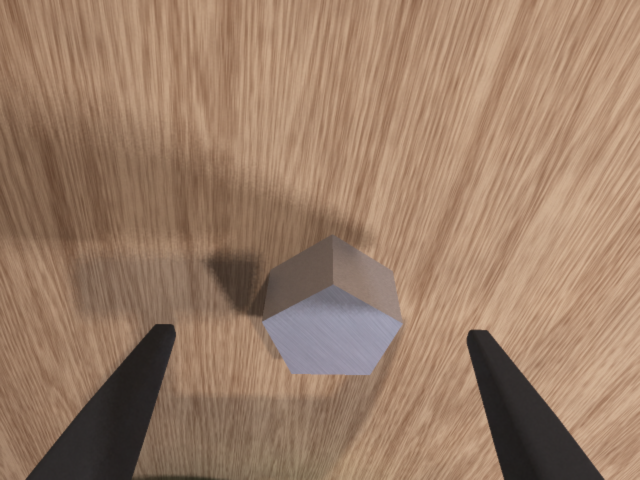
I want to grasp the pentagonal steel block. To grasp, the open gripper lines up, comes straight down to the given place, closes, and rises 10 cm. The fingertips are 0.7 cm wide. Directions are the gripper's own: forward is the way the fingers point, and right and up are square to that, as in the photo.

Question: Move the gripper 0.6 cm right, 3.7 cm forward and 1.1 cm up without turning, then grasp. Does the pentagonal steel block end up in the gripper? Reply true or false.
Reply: false

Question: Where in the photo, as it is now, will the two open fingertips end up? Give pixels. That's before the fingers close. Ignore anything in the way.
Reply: (210, 242) and (463, 247)

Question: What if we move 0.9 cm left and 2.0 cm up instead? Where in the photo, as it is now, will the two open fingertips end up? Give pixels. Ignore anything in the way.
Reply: (135, 288) and (452, 294)
